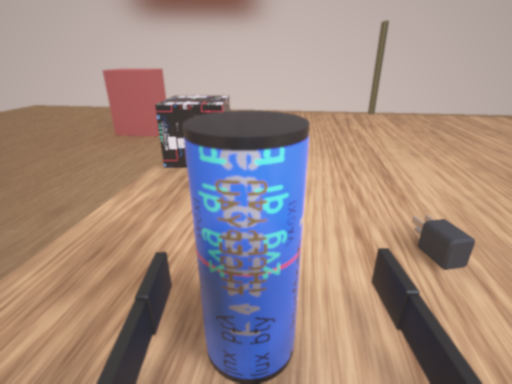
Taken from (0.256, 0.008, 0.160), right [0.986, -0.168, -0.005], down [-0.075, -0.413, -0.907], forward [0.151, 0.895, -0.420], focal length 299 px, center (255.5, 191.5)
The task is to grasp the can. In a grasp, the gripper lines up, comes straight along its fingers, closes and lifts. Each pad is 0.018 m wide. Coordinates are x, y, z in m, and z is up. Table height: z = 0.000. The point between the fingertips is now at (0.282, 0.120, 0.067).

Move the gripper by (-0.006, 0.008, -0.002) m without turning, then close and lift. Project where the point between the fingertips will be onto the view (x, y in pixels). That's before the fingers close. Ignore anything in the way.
(257, 261)

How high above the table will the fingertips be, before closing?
0.065 m

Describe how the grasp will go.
It's held firmly, and lifts cleanly.
